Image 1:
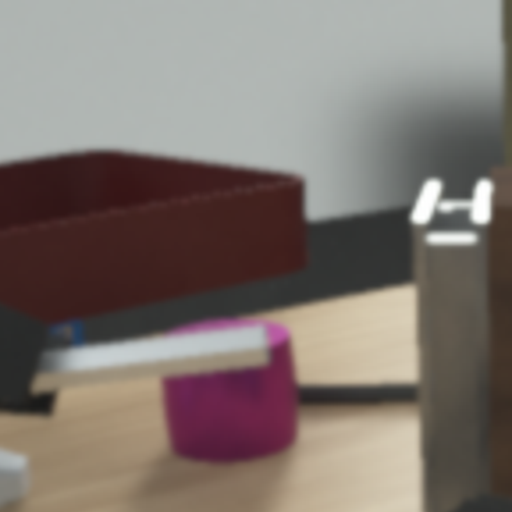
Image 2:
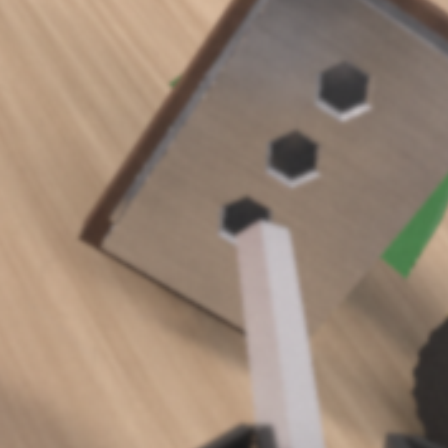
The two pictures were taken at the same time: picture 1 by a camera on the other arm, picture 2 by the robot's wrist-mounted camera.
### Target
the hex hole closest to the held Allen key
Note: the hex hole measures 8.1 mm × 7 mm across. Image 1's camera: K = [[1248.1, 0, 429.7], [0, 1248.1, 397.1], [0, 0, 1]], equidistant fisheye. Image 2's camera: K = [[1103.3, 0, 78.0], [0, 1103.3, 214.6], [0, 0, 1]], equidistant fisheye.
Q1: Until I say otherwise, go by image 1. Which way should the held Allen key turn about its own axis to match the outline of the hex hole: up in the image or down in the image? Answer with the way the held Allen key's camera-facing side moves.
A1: down
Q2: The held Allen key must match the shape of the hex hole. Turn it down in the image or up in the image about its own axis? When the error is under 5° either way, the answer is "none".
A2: down
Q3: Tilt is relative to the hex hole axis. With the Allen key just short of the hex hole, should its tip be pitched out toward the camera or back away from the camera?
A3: Out toward the camera
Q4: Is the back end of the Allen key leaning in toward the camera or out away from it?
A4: toward
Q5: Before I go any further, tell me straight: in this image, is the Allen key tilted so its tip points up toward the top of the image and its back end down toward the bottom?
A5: Yes
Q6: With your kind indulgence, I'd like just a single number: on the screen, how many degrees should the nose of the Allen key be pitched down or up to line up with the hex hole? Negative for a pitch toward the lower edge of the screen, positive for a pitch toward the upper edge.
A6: -6°
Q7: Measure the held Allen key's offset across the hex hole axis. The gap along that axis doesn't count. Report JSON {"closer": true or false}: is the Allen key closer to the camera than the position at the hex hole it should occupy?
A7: {"closer": false}
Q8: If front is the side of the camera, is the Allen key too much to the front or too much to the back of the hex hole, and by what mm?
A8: Too much to the back, 4.2 mm.
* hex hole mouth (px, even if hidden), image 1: [426, 345]
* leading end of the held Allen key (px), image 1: [267, 344]
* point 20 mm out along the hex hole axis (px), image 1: [311, 346]
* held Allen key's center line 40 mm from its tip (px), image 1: [48, 371]
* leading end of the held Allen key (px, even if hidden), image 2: [263, 242]
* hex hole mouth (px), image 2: [293, 158]
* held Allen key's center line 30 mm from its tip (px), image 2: [287, 420]
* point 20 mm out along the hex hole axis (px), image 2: [294, 223]
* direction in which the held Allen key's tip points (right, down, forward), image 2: [0.04, -0.59, 0.80]
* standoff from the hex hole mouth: 2.85 cm
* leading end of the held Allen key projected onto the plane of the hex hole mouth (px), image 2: [267, 147]
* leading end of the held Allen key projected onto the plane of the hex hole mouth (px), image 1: [428, 342]
